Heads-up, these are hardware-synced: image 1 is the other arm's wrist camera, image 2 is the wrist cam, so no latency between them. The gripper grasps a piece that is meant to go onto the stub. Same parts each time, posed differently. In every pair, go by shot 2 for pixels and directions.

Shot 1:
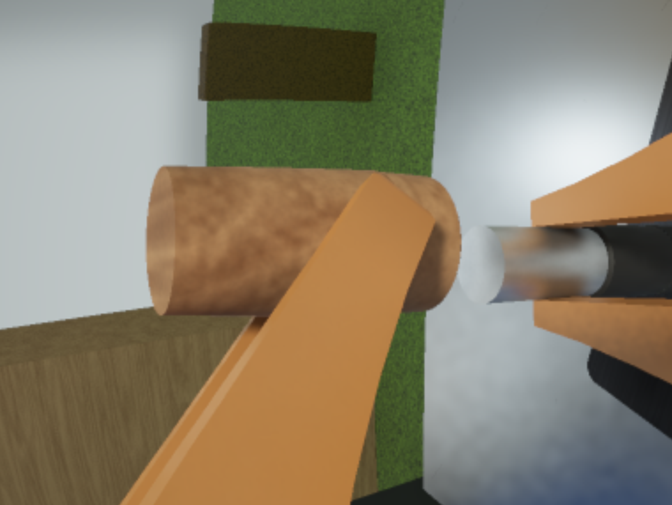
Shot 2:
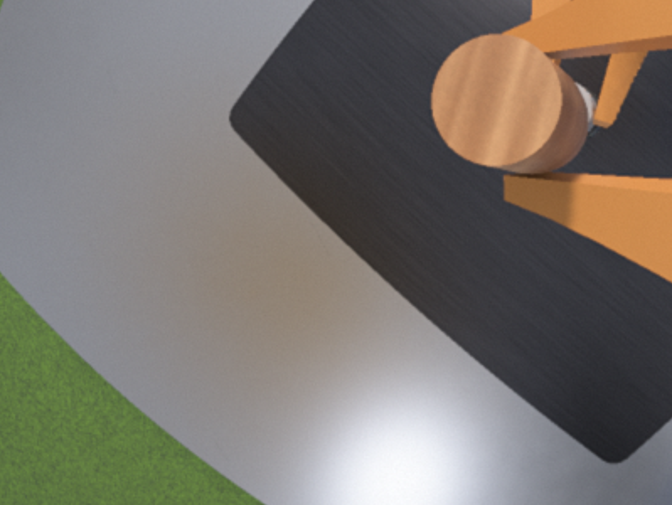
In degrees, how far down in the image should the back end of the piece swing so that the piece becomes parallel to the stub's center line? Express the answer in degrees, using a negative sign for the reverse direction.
3
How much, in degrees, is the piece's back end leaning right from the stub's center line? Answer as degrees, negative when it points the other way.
0
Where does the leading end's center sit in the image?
[537, 121]
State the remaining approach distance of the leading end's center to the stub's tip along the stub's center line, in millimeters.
9.5 mm

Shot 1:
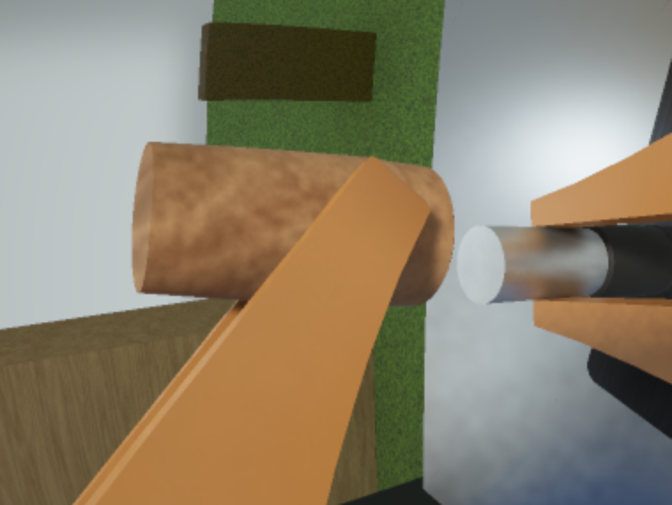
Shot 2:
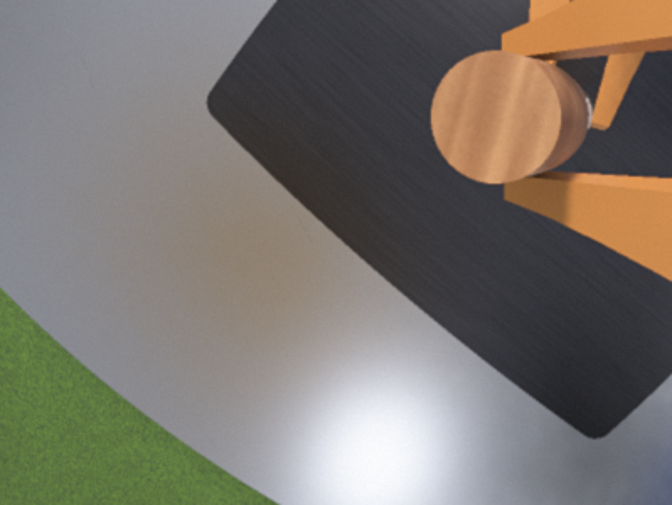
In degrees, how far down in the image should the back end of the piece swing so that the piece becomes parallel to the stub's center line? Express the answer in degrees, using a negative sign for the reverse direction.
1
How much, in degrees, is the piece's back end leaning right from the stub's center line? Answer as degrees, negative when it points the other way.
-3
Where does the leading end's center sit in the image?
[537, 116]
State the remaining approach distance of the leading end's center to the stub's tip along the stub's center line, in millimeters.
12.2 mm

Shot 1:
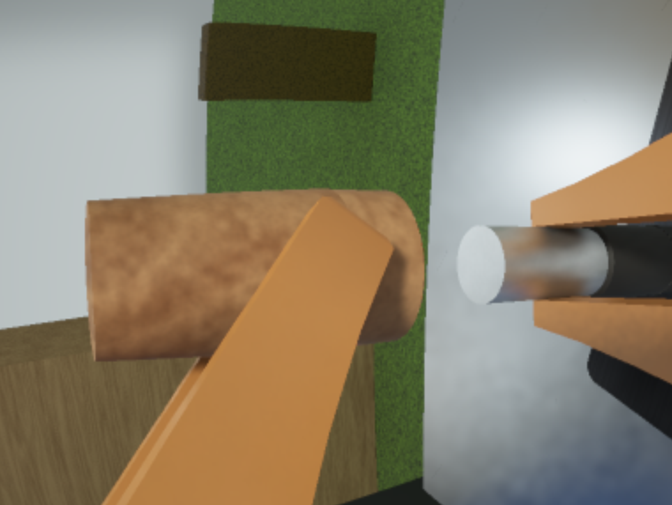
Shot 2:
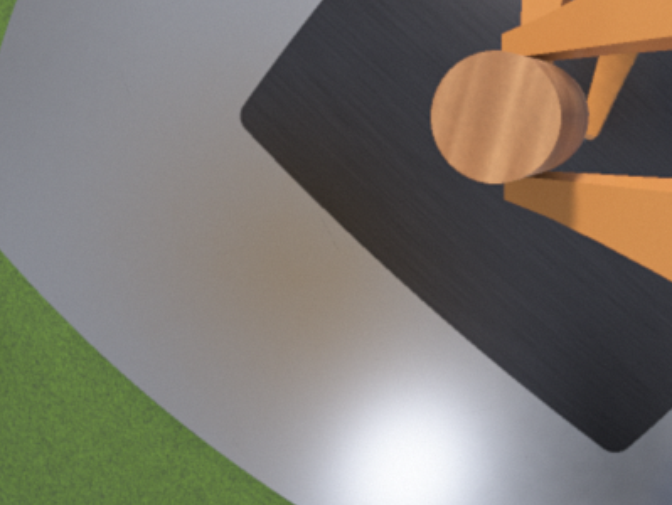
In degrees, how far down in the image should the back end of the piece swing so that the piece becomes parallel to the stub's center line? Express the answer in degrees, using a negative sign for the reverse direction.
0
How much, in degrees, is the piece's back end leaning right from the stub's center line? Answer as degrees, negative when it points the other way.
1
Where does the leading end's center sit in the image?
[537, 116]
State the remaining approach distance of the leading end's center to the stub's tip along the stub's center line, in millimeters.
19.8 mm

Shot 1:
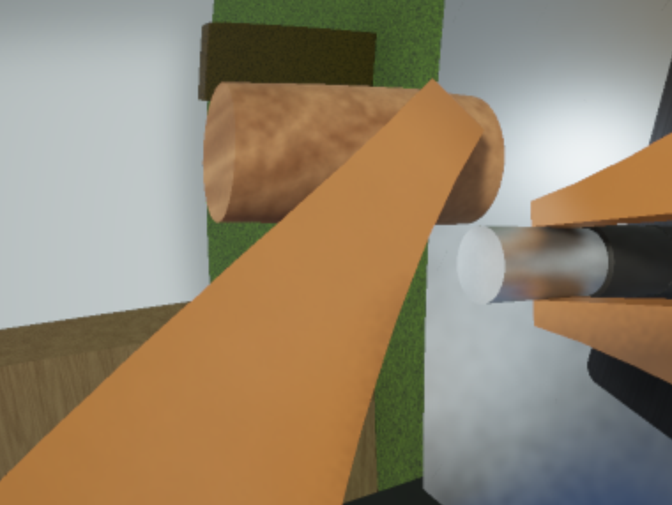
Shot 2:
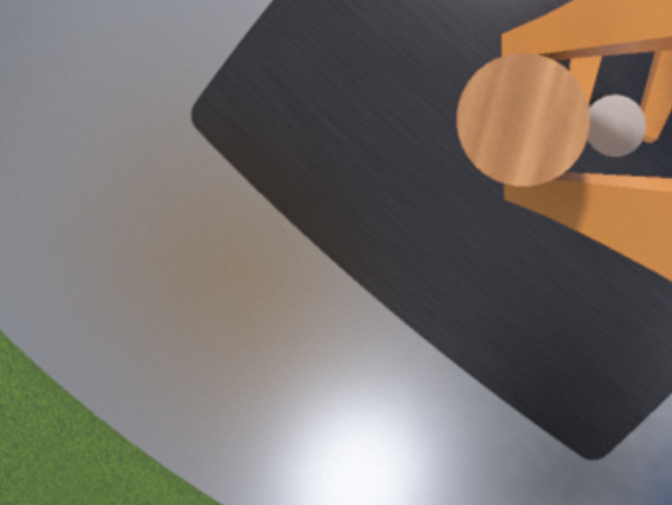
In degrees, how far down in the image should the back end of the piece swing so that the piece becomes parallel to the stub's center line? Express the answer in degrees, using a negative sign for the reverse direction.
-1
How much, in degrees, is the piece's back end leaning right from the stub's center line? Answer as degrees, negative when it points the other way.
2
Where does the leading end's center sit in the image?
[531, 115]
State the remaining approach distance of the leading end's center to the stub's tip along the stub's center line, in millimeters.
0.6 mm
